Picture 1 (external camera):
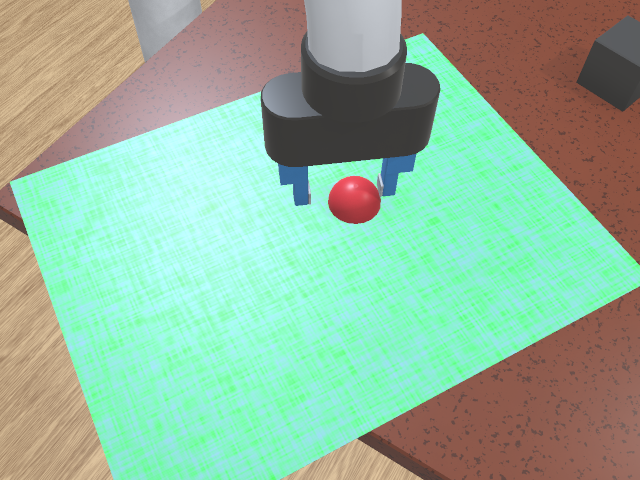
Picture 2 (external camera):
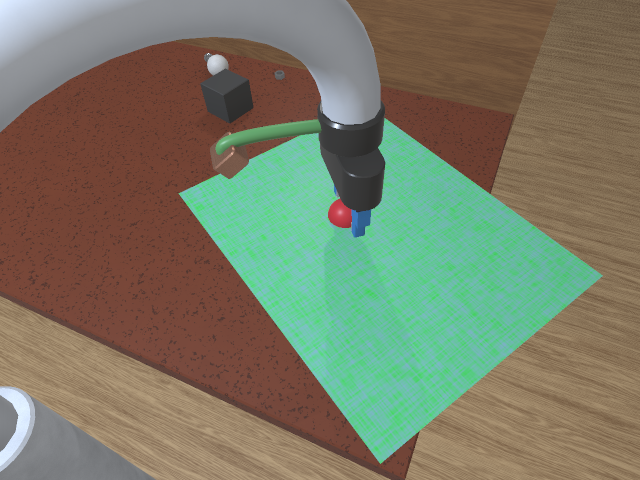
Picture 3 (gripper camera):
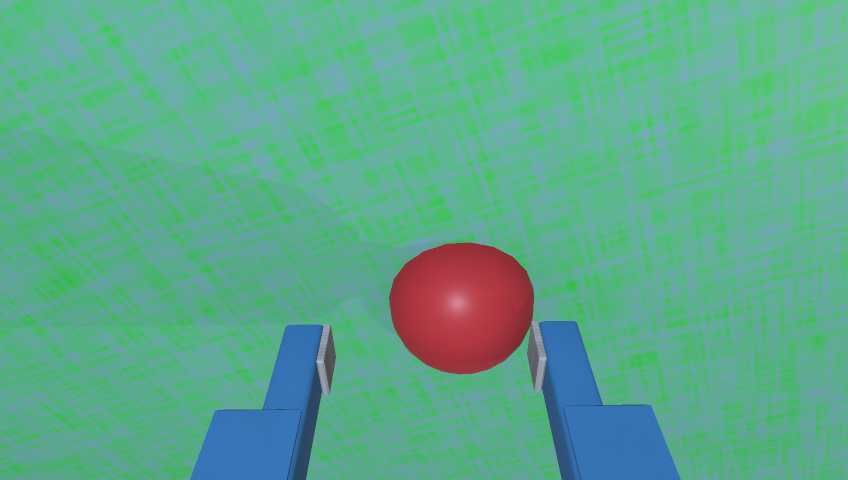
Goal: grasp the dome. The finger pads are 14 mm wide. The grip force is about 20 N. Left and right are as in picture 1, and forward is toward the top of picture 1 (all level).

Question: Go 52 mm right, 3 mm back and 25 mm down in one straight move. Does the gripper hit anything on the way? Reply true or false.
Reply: true
